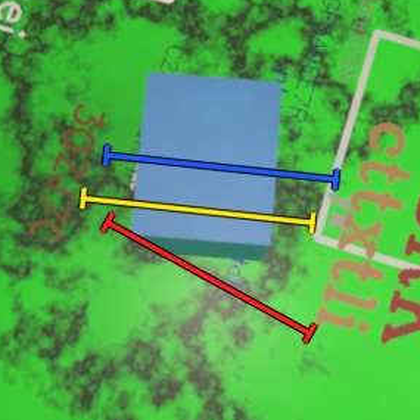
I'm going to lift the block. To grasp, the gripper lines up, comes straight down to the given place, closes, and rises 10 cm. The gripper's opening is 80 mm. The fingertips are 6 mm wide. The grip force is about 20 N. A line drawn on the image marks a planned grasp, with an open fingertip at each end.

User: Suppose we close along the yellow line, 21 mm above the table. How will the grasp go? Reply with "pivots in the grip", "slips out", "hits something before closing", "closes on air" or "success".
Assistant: success
